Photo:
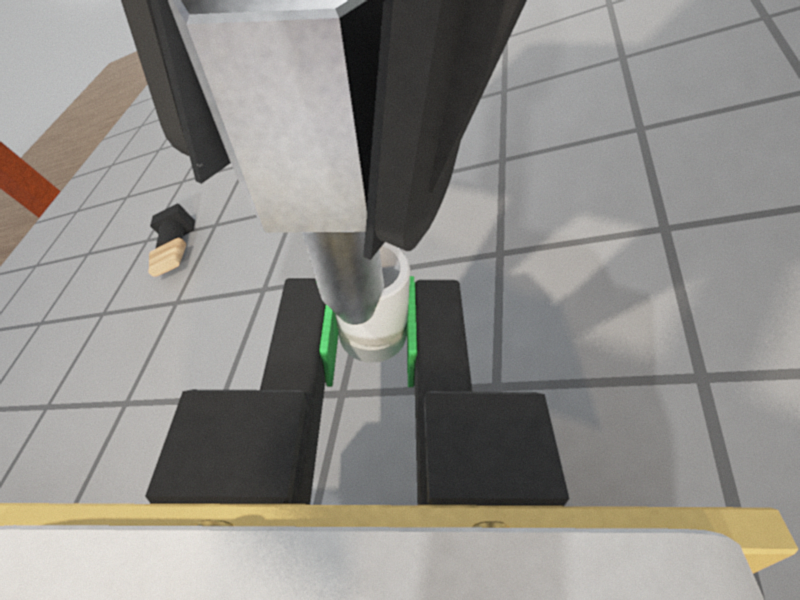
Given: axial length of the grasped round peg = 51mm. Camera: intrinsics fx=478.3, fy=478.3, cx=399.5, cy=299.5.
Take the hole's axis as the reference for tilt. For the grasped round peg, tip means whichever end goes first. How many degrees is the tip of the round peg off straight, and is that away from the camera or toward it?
2.3°, toward the camera
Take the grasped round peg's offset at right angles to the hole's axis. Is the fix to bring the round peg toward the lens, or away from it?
Away from the lens, 10 mm.
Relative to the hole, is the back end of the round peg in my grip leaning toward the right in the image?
No
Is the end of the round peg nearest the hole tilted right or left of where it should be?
right
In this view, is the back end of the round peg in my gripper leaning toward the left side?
Yes
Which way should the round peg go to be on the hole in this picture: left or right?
right
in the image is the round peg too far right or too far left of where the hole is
too far left
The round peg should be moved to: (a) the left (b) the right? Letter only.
b
